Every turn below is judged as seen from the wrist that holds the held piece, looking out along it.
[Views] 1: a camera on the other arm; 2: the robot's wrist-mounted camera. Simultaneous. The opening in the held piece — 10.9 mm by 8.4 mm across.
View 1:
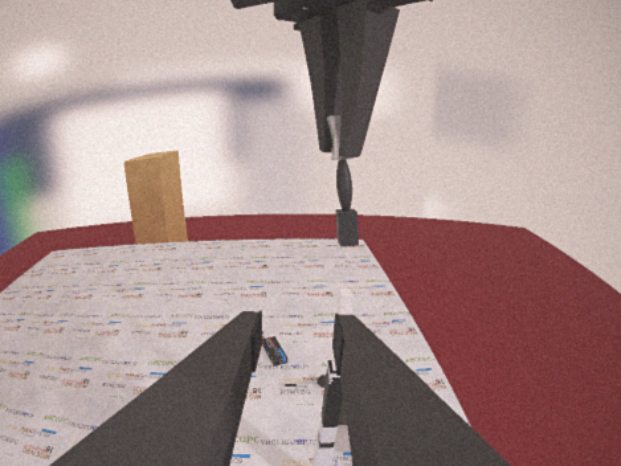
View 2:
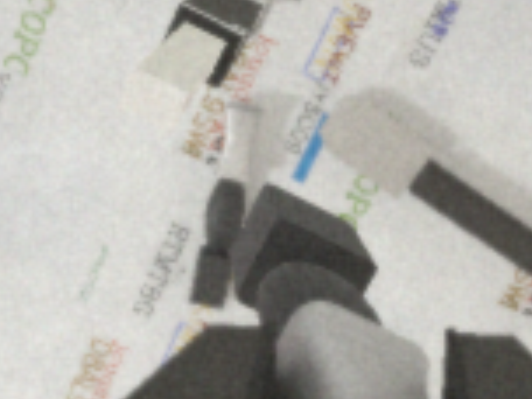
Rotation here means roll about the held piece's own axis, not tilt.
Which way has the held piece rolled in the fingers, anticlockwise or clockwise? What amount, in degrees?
27° clockwise
